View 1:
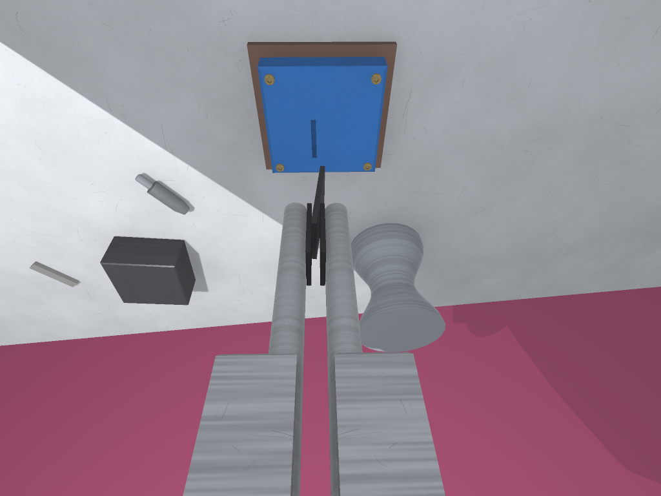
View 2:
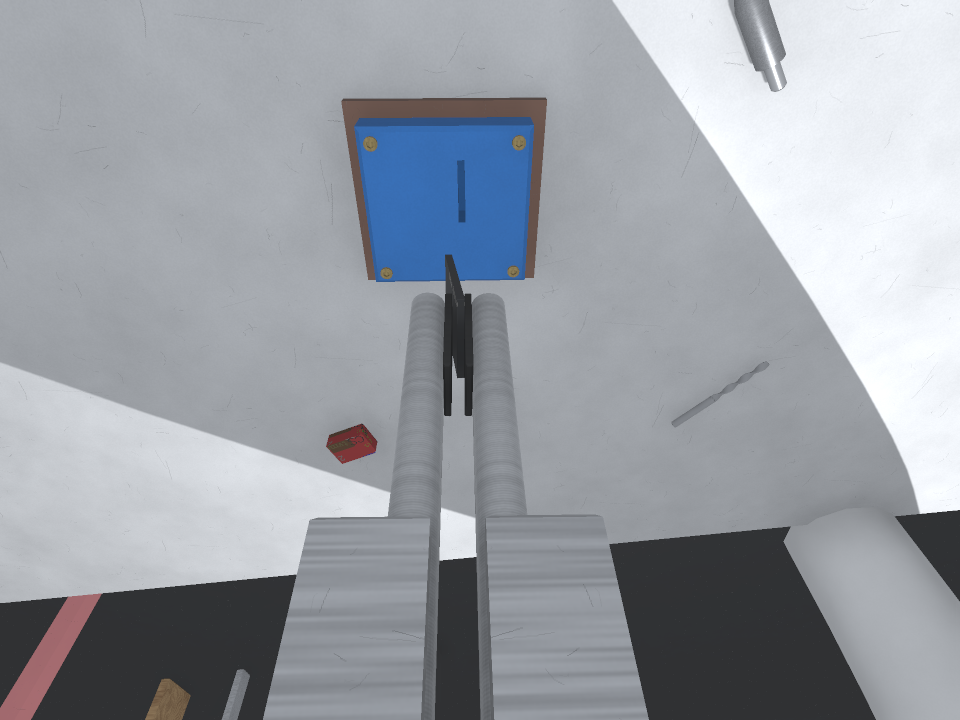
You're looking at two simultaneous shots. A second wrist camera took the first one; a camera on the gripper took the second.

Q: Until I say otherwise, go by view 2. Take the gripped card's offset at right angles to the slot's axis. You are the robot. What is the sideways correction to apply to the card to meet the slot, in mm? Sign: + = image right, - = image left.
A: +3.9 mm

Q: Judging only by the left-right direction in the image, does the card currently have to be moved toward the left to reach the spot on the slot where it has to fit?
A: No

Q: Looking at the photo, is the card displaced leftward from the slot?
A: Yes

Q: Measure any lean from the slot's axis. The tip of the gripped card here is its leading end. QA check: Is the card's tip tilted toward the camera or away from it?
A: The tip is tilted 6° away from the camera.

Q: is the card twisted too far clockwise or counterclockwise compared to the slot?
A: clockwise

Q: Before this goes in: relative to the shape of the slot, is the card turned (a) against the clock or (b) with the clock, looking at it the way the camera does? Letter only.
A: b

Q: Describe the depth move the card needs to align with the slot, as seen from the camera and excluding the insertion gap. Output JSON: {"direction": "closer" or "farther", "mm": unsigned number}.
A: {"direction": "closer", "mm": 10.5}

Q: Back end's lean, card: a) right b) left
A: a

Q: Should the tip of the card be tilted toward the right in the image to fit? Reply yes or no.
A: yes
